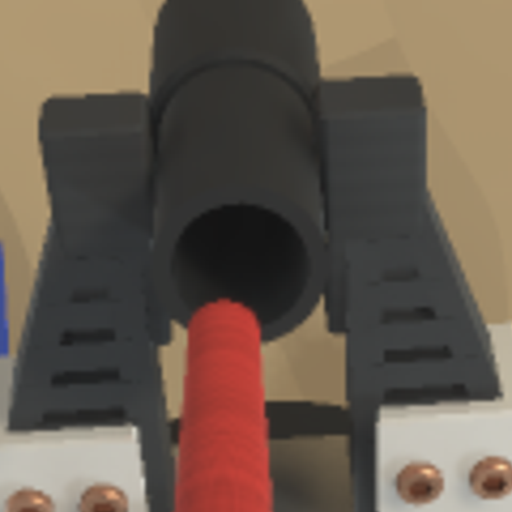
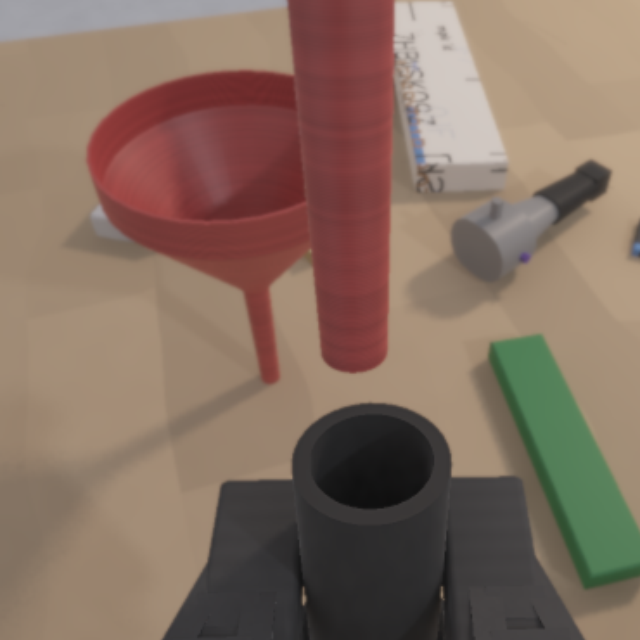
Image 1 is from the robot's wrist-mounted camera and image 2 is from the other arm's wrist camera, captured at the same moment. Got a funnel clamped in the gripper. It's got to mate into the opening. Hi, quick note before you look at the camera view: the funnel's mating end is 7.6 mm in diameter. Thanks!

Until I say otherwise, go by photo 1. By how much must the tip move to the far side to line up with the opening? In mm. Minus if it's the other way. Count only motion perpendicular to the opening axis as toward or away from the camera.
1
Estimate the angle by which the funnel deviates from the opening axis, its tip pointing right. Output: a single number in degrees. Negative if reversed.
0
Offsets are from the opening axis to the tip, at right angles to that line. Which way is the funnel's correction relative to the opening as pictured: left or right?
Right
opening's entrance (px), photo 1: (240, 267)
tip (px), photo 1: (223, 333)
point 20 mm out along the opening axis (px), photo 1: (243, 376)
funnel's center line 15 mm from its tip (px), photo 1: (223, 426)
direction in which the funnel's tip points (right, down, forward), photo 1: [-0.05, -0.58, 0.81]
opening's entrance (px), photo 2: (372, 458)
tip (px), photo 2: (354, 350)
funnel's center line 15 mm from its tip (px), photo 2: (349, 204)
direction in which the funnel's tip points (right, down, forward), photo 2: [-0.02, 0.81, 0.58]
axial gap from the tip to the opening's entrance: 14 mm
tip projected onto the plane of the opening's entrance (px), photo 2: (357, 453)
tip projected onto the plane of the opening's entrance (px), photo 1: (223, 262)
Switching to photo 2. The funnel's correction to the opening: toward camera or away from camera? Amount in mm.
Toward camera, 1 mm.
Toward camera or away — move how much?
1 mm toward the camera.
